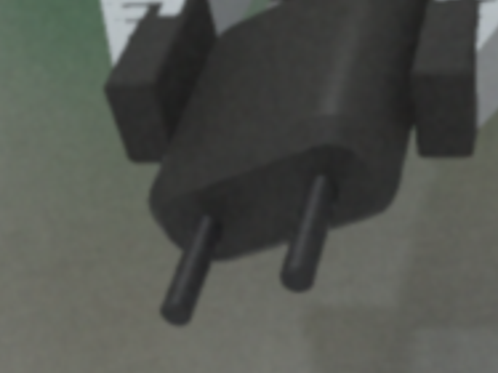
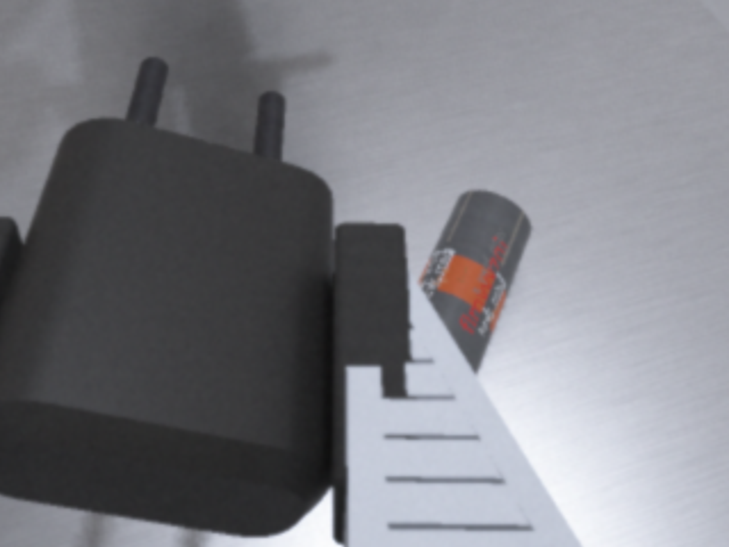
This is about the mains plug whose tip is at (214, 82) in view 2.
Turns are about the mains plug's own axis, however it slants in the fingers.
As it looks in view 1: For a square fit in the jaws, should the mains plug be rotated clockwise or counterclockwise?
Clockwise
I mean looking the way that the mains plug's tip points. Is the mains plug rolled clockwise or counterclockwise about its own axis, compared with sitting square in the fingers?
Clockwise
